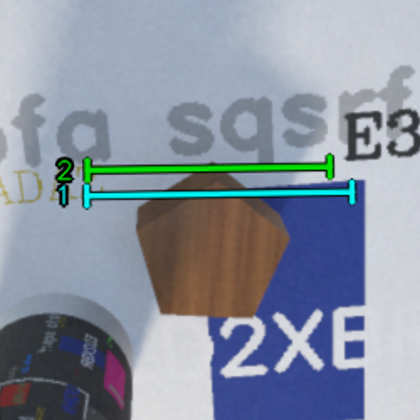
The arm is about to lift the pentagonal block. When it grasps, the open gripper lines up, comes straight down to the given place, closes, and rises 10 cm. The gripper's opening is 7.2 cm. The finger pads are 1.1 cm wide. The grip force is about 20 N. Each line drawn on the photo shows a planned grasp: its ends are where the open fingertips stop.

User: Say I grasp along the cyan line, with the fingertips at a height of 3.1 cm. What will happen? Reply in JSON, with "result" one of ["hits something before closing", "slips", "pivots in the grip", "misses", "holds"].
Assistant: {"result": "misses"}
